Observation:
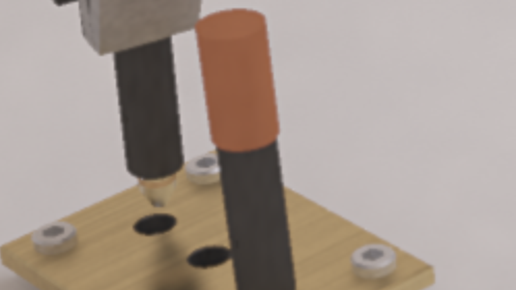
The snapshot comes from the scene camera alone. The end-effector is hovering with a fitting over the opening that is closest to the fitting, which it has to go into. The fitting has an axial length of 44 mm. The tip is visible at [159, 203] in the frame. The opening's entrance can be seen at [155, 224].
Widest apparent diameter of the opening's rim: 40 px
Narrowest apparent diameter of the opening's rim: 19 px
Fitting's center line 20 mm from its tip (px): [145, 77]
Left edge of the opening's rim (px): [135, 227]
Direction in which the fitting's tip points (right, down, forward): [-0.02, 0.87, 0.50]
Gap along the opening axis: 3 mm
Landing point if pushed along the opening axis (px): [162, 221]
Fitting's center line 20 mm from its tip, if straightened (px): [139, 71]
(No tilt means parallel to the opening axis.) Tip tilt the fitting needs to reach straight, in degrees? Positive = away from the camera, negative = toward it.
-5°
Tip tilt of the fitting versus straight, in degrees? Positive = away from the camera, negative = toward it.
+5°
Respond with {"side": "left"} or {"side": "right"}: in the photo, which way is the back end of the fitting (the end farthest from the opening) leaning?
{"side": "right"}
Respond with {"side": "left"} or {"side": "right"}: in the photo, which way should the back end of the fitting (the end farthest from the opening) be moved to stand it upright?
{"side": "left"}
